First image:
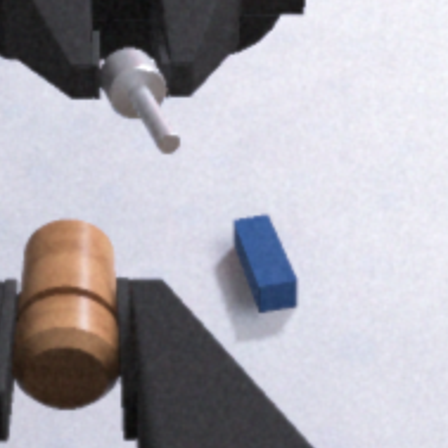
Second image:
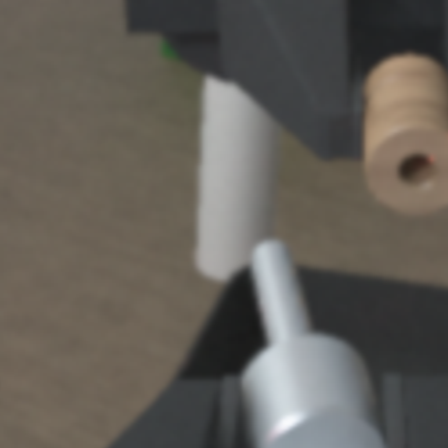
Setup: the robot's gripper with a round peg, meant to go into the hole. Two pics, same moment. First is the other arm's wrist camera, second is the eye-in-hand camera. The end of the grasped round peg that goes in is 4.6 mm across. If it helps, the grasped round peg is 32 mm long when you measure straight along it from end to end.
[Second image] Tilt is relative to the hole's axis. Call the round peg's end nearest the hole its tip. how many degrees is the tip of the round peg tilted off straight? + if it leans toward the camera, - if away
+2°
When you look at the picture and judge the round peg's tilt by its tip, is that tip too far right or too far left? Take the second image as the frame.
The tip is too far left.
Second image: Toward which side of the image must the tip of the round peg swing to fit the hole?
Right
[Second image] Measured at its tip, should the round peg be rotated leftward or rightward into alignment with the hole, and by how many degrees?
Rightward, 12°
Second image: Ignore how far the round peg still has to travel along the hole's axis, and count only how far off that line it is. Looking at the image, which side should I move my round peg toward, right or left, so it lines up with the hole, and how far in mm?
Right, 18.6 mm
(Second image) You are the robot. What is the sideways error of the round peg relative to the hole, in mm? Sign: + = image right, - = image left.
-18.6 mm
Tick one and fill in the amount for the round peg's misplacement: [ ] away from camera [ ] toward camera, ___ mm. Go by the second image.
Toward camera, 3.6 mm
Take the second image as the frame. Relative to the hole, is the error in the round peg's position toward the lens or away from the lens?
Toward the lens
